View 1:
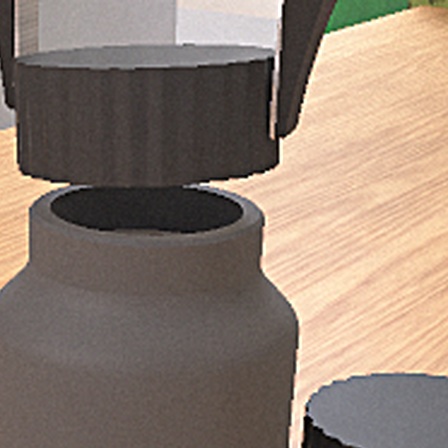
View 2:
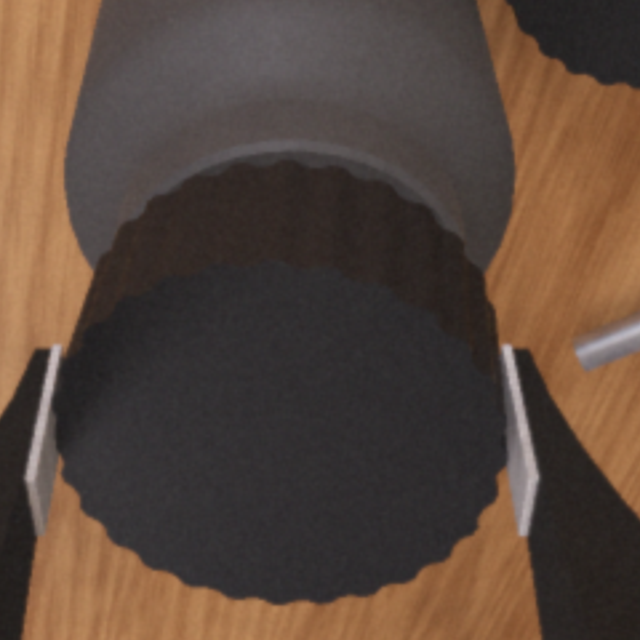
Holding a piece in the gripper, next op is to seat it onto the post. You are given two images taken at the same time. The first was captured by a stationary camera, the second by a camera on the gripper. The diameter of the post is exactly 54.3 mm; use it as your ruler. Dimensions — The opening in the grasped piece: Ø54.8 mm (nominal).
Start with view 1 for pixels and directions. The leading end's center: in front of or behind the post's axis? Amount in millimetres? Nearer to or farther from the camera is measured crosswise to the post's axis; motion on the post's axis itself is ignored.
0 mm

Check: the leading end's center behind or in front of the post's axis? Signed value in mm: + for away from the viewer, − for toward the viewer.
0

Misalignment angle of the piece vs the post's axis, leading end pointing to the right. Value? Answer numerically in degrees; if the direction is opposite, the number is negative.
+3

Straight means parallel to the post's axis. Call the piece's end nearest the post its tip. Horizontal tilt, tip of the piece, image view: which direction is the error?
Right

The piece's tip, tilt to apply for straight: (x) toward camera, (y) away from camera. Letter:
y
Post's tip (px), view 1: (146, 207)
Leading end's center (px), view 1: (147, 165)
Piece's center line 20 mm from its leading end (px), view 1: (146, 72)
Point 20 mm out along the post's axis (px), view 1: (150, 118)
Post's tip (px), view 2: (290, 298)
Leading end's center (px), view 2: (289, 340)
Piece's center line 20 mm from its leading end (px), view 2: (278, 432)
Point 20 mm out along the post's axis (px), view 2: (291, 390)
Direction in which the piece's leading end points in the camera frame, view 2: [0.08, -0.59, 0.81]
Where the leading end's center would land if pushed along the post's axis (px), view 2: (289, 297)
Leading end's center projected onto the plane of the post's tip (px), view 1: (146, 207)
